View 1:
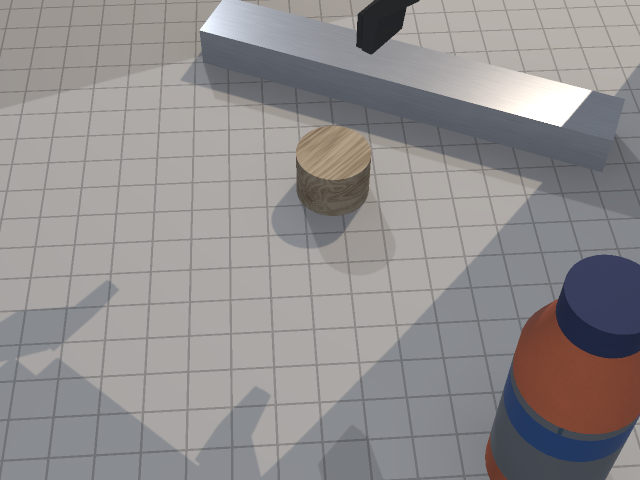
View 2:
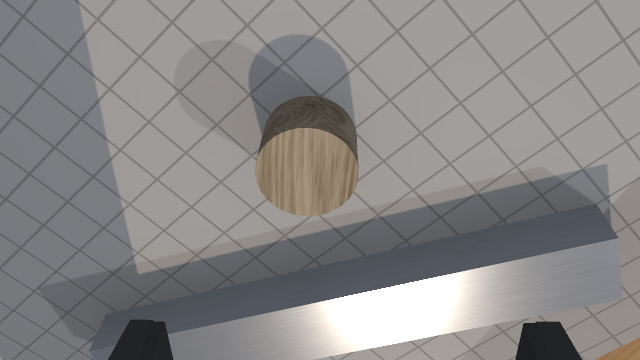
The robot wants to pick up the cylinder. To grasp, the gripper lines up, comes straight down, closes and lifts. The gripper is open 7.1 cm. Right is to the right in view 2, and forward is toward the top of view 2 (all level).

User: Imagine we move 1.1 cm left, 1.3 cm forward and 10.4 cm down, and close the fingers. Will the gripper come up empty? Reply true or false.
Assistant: true

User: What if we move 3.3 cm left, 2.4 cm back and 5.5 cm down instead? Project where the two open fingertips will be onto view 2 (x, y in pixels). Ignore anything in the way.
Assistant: (119, 268) and (346, 268)
